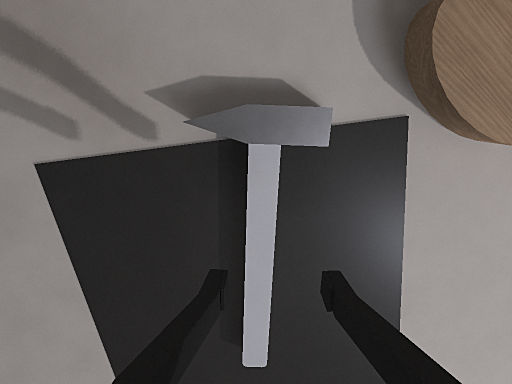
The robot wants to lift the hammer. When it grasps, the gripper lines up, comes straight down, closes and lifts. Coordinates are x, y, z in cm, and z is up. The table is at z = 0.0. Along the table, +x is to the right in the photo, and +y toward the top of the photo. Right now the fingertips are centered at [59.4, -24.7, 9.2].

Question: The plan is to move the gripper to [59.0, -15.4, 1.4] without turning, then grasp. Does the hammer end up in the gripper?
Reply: No.
